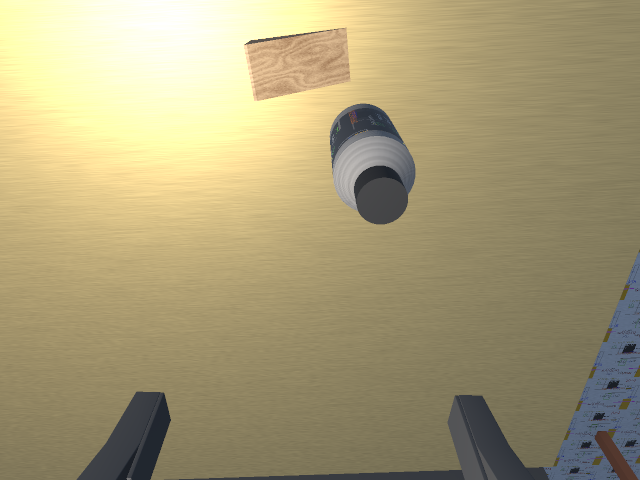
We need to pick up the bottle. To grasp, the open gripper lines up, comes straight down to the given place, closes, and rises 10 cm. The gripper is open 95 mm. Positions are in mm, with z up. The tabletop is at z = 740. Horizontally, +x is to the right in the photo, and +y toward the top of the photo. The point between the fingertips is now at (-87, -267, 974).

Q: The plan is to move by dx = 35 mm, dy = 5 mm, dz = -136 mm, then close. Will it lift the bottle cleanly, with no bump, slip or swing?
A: No

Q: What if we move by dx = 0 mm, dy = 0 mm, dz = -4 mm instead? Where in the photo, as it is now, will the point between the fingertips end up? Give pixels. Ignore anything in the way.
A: (310, 397)

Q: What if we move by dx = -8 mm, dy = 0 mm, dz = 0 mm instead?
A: (286, 407)

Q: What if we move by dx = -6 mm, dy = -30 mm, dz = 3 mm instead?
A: (294, 466)

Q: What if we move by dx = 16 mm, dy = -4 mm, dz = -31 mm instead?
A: (351, 347)
